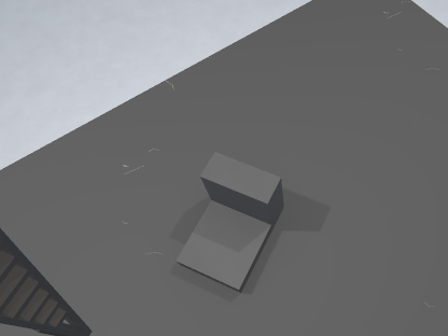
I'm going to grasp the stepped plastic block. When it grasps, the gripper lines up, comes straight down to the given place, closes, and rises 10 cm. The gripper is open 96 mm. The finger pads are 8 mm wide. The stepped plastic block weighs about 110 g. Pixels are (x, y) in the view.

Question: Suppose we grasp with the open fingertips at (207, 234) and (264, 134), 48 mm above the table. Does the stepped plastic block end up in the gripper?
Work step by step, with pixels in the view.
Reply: Way in: clear.
The fingers overlap it by 8 mm from their tips.
Width at the pads: 23 mm
Once gripped, the pads press on it head-on.
Weight: about 110 g
Center of mass: (238, 211), 14 mm horizontally from the middle of where it's gripped
The pads can hold that.
Answer: Yes.
